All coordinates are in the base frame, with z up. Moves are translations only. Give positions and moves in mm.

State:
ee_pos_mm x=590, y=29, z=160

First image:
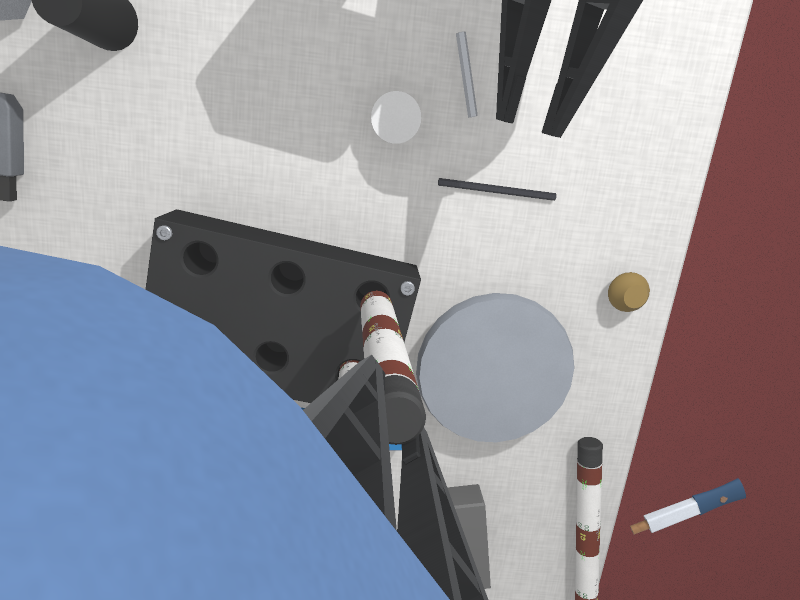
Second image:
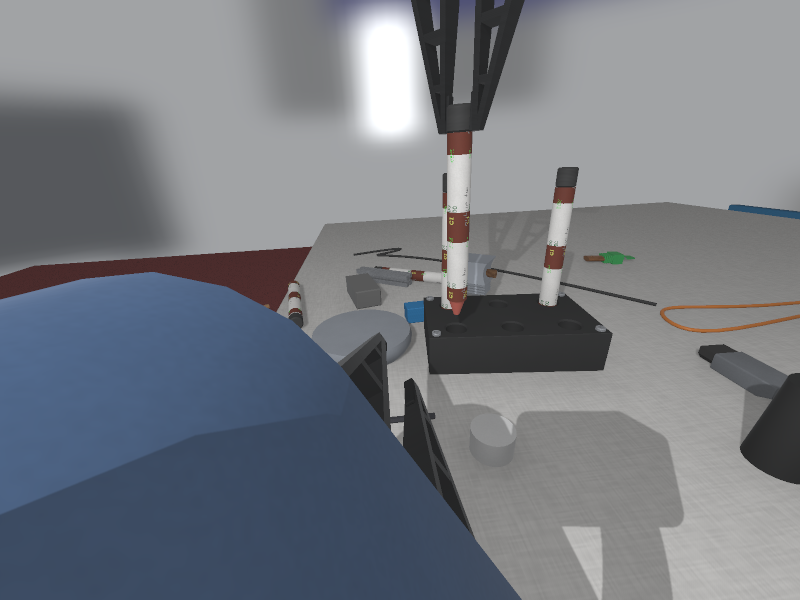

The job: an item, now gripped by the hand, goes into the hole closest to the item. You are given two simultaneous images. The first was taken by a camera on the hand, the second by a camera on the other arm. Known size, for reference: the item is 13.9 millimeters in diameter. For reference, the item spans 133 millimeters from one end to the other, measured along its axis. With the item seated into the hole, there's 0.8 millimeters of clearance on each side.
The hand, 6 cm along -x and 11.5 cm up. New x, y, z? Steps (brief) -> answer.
Now at x=590, y=29, z=160
Move by x=-60, y=0, z=115
x: 590 - 60 = 530
y: 29 + 0 = 29
z: 160 + 115 = 275
Answer: x=530, y=29, z=275
